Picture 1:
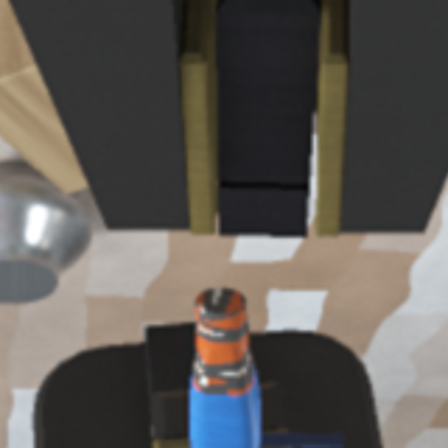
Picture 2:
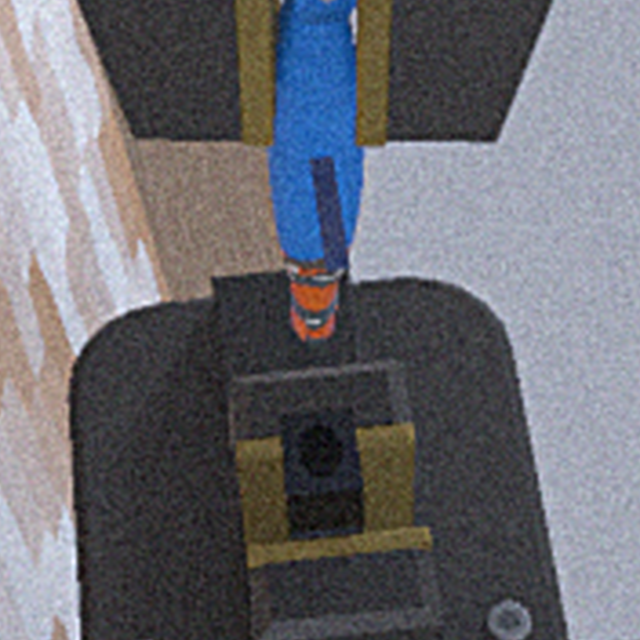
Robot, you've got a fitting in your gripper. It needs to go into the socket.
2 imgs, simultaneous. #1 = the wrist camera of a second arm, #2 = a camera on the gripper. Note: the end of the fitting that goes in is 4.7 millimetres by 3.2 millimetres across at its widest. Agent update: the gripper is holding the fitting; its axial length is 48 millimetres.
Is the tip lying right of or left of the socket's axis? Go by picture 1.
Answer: left
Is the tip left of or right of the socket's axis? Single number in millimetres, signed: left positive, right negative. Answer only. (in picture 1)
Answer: 3.6
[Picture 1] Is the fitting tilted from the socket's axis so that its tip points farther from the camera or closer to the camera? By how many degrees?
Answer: 2 deg farther
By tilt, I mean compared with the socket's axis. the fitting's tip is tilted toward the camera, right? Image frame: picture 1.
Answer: no
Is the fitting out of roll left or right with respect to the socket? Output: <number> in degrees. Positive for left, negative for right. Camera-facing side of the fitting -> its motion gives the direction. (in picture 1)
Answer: 0
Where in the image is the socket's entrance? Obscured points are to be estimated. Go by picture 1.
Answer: [263, 209]
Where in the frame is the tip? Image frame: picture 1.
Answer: [220, 300]
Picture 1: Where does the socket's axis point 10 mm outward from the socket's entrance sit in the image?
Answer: [261, 282]
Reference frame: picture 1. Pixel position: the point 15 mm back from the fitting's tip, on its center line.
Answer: [224, 395]
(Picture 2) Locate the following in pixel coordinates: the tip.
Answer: [312, 318]
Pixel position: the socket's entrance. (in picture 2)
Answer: [320, 450]
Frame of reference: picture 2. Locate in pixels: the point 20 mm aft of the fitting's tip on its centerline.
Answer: [314, 143]
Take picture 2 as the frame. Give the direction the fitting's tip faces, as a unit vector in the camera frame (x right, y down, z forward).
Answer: [0.04, 0.54, 0.84]
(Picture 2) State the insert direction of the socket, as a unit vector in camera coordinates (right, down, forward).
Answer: [0.07, 0.55, 0.83]
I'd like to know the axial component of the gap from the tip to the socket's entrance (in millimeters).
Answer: 12.6
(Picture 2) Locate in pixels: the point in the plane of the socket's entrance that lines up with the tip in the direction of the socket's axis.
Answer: [317, 411]
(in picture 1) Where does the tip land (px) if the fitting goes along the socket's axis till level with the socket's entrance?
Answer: [220, 209]
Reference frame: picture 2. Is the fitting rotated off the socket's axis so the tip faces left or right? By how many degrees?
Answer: 2 deg left
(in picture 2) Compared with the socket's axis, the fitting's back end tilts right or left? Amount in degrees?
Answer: 2 deg right
